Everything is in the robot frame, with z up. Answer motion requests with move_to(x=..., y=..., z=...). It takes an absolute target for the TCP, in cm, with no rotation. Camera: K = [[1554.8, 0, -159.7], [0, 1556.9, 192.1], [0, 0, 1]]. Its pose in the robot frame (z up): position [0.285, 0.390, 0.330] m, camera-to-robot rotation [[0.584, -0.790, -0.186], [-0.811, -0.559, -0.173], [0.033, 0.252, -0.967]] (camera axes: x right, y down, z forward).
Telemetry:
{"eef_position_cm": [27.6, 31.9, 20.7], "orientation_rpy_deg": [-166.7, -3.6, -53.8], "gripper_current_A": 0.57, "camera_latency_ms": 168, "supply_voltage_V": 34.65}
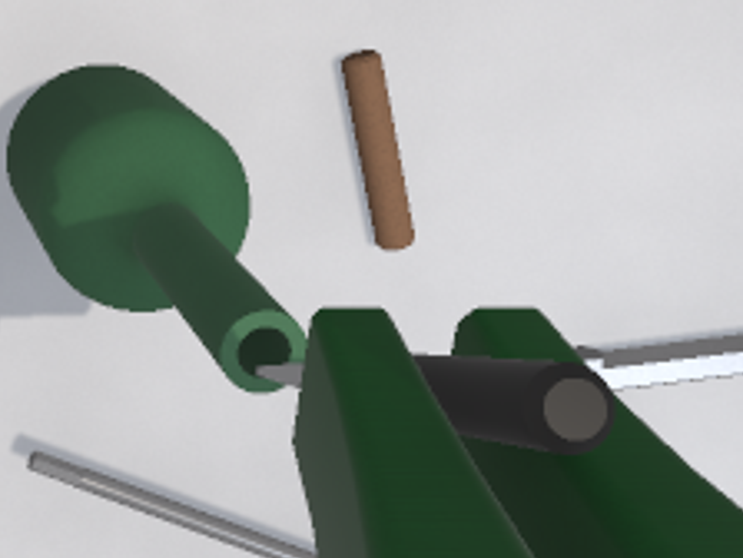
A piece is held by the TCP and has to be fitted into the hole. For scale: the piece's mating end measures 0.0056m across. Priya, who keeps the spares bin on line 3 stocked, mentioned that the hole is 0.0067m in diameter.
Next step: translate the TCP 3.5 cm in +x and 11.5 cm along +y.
move_to(x=31.1, y=43.4, z=20.7)
